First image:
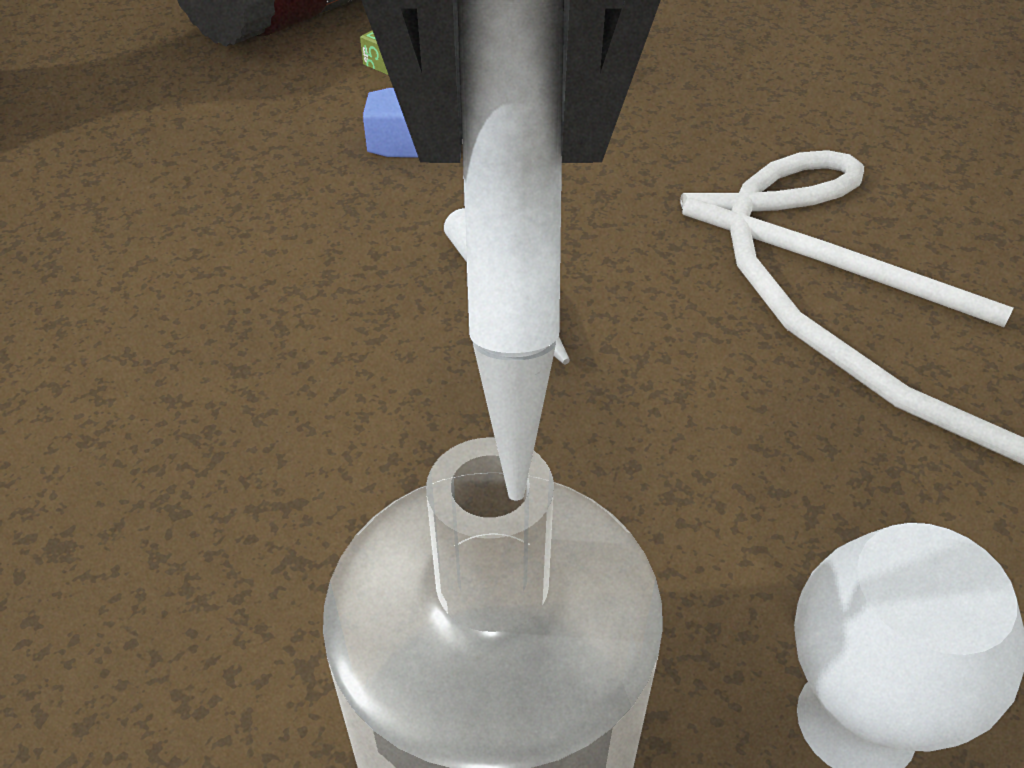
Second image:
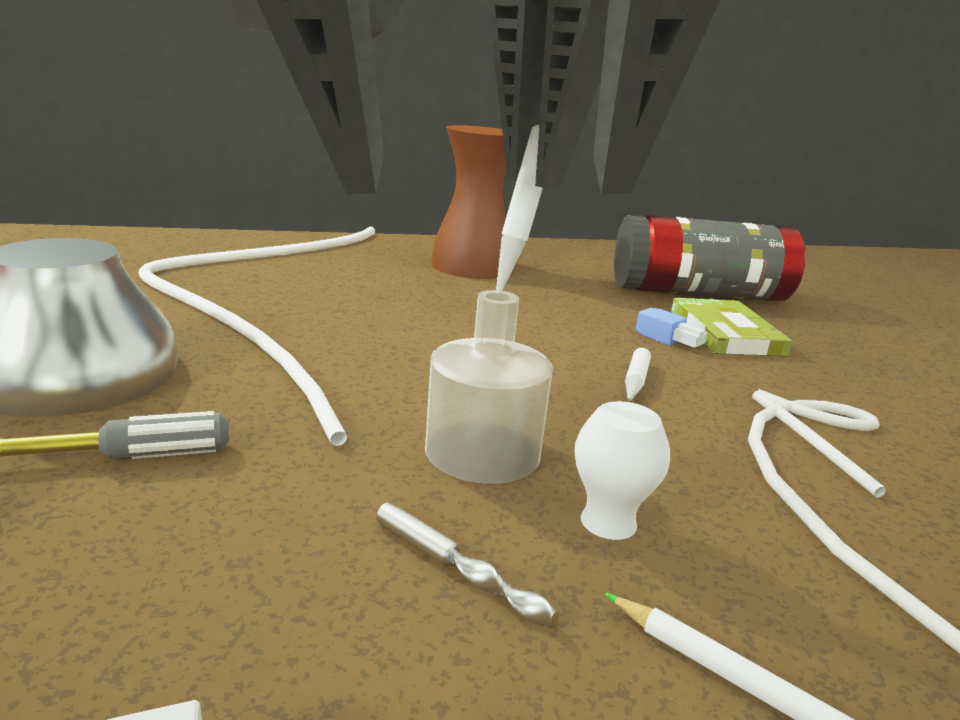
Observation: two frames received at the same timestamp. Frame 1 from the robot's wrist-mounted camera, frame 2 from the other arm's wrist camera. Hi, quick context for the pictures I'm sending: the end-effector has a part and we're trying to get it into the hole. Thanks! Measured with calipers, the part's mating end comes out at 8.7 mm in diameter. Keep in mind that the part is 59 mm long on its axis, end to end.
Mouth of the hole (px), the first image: (490, 485)
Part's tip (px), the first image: (516, 495)
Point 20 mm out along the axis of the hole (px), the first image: (487, 365)
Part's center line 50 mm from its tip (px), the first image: (510, 33)
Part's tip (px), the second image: (498, 293)
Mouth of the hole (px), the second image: (498, 296)
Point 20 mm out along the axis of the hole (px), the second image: (504, 243)
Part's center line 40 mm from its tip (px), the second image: (530, 183)
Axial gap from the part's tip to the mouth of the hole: 3 mm
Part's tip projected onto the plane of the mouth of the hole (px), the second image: (497, 301)
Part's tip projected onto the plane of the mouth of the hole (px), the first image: (516, 511)
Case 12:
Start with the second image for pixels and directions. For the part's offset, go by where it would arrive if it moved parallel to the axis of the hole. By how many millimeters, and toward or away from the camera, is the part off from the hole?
5 mm toward the camera.
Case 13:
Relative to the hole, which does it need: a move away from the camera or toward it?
away
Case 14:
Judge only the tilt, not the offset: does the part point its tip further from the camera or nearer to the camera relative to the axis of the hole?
Nearer
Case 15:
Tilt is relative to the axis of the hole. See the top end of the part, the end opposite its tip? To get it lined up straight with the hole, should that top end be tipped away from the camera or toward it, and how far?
Toward the camera, 13 degrees.
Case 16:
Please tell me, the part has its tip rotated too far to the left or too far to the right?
Too far to the left.
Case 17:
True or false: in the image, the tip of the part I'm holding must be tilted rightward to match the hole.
True
